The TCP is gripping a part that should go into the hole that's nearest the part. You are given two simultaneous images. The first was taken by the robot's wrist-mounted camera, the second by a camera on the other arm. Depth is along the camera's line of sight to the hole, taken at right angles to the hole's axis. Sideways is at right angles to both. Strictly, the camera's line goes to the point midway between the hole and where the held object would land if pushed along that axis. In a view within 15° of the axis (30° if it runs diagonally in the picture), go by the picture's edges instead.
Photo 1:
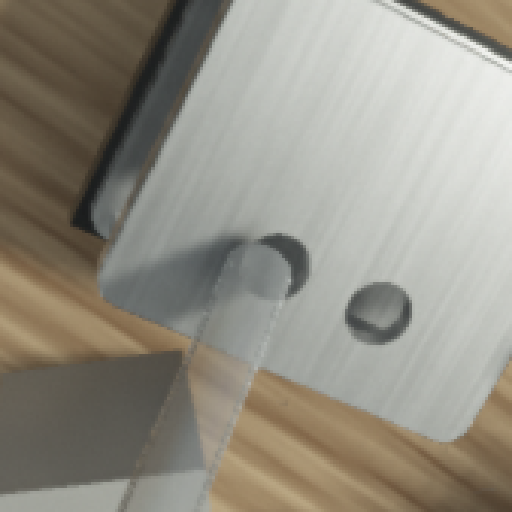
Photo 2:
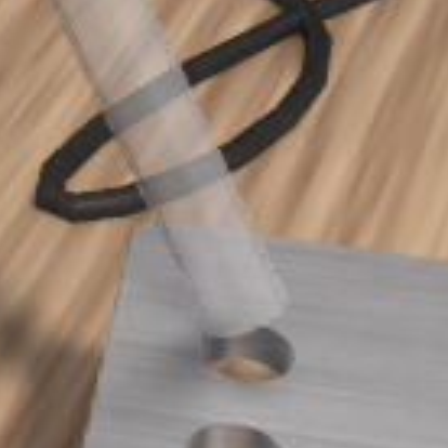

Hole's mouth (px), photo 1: [276, 267]
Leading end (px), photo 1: [259, 268]
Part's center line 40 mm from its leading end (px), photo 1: [169, 486]
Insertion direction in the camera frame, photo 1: [0.01, -0.38, 0.93]
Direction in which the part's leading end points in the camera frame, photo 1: [0.37, -0.68, 0.63]
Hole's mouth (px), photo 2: [246, 351]
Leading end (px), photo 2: [247, 314]
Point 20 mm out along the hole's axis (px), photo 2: [269, 196]
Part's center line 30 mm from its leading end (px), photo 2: [132, 69]
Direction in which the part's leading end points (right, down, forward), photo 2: [0.43, 0.87, 0.23]
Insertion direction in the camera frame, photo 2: [-0.04, 0.85, 0.53]
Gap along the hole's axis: 2.6 mm
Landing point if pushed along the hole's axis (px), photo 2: [244, 334]
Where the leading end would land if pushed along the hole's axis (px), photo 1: [256, 262]
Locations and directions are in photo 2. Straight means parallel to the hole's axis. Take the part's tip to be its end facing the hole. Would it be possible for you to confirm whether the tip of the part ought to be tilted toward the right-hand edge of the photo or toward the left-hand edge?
It ought to be tilted toward the left-hand edge.
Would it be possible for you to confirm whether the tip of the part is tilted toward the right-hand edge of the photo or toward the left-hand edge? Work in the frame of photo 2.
It is tilted toward the right-hand edge.
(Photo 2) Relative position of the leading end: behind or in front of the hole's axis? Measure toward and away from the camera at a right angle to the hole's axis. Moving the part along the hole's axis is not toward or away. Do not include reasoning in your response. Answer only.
Behind
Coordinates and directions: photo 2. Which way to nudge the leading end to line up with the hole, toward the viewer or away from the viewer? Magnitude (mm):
Toward, 2.9 mm
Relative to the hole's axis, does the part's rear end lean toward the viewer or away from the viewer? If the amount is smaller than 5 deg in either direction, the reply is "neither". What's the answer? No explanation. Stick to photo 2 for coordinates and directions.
Away
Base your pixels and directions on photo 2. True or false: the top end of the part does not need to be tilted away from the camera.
True
